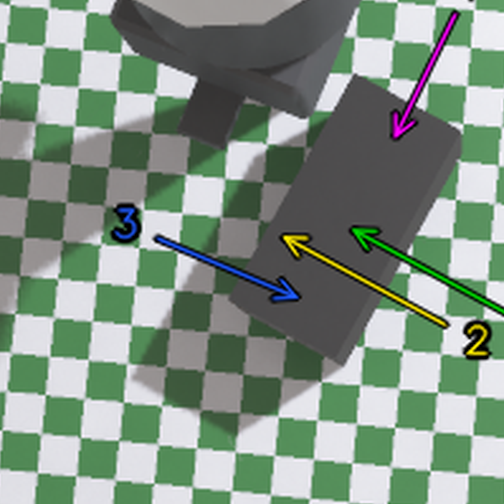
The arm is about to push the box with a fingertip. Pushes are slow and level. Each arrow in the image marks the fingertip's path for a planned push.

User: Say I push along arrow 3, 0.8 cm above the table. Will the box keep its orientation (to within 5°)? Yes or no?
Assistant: No
